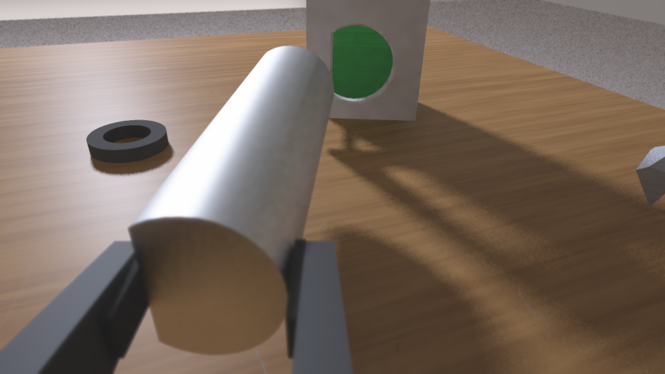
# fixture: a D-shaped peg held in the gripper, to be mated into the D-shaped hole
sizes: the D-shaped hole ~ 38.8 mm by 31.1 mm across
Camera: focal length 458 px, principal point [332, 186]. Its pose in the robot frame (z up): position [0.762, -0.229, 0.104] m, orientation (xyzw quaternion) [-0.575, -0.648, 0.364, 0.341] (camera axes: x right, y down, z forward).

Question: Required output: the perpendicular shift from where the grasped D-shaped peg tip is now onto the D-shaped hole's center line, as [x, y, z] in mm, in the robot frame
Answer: [-2.0, 27.1, -1.4]

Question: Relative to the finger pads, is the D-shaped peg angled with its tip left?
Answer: No

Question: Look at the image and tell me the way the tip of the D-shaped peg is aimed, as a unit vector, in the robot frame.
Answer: [-1.00, -0.03, 0.01]

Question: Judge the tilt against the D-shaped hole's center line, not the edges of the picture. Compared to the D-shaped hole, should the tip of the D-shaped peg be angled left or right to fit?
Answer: Left.

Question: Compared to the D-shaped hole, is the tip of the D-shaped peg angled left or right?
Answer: Right.

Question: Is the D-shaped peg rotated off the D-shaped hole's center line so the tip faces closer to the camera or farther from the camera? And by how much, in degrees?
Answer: Closer, 0.6°

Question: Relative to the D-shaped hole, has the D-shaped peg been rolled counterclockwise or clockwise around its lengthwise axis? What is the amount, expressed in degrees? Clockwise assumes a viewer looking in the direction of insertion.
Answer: Counterclockwise, 1.3°

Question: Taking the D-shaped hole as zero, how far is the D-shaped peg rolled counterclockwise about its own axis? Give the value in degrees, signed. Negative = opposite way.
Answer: 1.3

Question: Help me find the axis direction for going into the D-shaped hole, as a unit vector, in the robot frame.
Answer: [-1.00, -0.07, 0.00]

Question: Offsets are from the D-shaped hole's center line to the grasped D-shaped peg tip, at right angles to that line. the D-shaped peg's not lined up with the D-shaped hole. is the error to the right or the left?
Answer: to the left

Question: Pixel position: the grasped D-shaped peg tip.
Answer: [292, 88]

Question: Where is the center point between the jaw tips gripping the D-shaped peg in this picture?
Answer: [228, 256]

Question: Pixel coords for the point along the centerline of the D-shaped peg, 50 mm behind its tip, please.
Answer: [269, 137]

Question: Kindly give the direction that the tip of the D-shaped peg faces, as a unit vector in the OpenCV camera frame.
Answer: [0.08, -0.50, 0.86]

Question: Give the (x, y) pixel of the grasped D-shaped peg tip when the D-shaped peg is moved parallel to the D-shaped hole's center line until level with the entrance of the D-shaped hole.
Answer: [301, 60]
